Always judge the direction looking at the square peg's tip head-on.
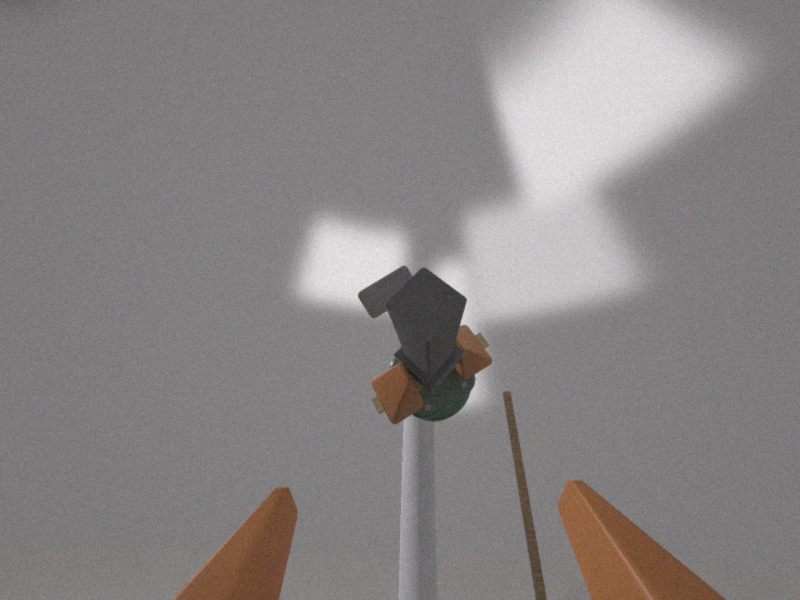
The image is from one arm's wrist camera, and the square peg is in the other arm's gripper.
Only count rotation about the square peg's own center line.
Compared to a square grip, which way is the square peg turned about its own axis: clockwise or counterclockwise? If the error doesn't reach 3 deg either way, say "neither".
Counterclockwise
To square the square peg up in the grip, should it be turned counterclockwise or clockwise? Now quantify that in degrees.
17 deg clockwise
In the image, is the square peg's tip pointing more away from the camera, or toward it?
Toward
